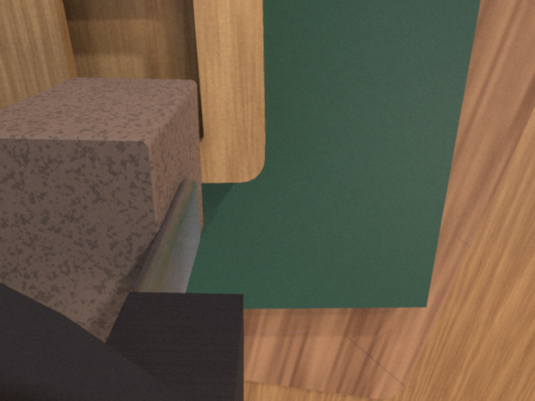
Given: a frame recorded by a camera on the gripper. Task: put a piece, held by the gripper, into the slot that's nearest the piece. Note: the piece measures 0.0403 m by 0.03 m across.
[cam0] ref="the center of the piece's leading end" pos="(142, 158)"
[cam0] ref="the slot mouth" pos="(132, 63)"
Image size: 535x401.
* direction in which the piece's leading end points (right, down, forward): [-0.01, -0.43, 0.91]
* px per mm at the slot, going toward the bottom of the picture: 4.1
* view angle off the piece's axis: 25°
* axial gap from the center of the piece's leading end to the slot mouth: 8.1 mm
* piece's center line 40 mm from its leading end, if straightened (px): (82, 237)
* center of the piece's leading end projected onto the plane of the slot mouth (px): (149, 148)
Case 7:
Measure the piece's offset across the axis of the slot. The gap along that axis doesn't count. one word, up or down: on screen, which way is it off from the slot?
down
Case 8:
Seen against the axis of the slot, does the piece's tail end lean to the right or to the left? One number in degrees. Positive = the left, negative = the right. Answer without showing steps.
-1
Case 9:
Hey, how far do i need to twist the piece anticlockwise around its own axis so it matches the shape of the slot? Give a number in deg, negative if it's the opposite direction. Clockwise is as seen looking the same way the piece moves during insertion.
2
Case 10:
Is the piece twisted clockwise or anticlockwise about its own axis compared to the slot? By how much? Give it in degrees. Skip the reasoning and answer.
clockwise, 2°
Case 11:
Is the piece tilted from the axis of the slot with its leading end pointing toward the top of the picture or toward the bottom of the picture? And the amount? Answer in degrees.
0°
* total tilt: 1°
